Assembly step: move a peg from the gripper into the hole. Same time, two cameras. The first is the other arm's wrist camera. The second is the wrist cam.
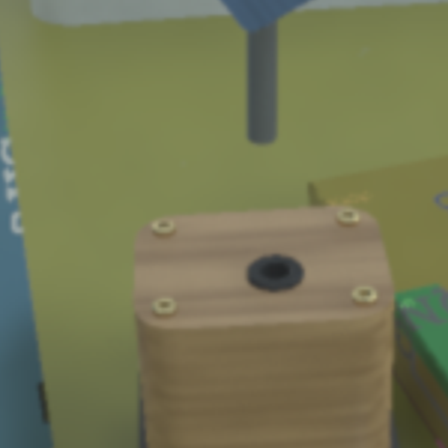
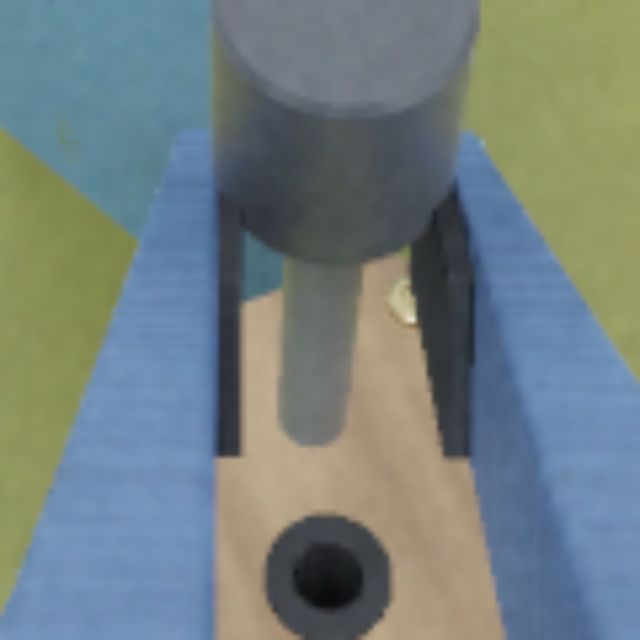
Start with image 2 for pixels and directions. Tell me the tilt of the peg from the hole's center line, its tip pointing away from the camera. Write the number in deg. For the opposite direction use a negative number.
2.1
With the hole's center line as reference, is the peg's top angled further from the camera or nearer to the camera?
nearer
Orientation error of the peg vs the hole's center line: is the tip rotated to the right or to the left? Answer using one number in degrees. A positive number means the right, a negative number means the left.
-0.2
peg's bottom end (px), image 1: (262, 139)
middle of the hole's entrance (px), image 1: (274, 269)
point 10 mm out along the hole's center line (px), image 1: (273, 221)
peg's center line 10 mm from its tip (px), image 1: (262, 85)
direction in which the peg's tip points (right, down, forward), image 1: [0.01, 0.84, 0.54]
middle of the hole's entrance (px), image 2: (328, 573)
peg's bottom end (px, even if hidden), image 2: (312, 416)
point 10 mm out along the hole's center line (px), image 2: (333, 524)
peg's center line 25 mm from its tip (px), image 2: (324, 254)
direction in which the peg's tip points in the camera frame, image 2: [0.04, 0.59, 0.81]
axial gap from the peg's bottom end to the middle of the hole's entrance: 27 mm
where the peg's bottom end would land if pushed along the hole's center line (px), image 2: (301, 563)
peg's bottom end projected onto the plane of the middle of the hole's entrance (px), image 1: (266, 274)
